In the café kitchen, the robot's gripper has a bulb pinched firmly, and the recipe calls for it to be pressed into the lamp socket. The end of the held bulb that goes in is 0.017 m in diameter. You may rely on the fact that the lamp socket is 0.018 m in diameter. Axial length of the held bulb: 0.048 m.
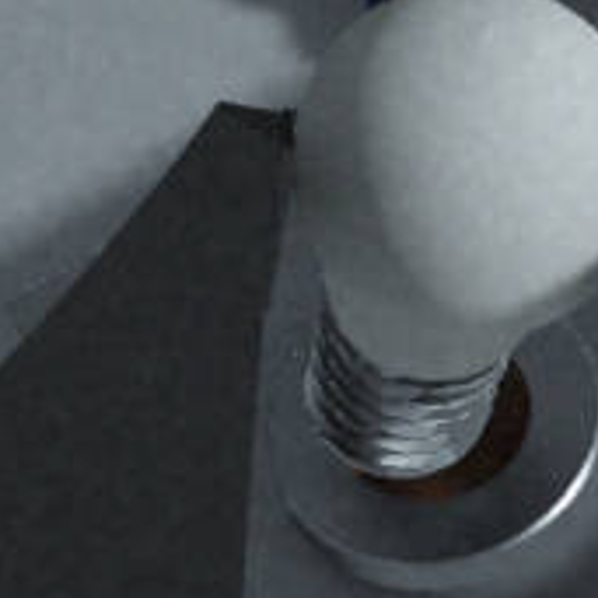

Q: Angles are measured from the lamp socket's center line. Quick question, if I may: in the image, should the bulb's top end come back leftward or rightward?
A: It should come back 18° leftward.
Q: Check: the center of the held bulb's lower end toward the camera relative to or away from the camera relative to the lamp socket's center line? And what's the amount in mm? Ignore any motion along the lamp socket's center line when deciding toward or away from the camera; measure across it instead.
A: toward, 0.4 mm
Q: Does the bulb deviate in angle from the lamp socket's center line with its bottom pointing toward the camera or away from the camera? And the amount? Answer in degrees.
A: away, 7°
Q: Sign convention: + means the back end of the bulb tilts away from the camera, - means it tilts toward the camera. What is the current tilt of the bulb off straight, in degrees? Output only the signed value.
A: -7
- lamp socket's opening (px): (432, 413)
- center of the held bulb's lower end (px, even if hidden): (392, 398)
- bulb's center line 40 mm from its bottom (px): (483, 117)
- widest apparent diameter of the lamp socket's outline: 199 px
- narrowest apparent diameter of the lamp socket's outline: 167 px
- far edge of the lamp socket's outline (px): (409, 335)
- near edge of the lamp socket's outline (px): (457, 496)
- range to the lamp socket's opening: 19.7 cm
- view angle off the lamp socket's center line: 34°
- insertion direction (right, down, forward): [0.17, 0.66, 0.73]
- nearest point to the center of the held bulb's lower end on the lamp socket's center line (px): (424, 384)
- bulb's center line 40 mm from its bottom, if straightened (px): (302, 103)
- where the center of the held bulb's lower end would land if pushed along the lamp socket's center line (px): (401, 426)
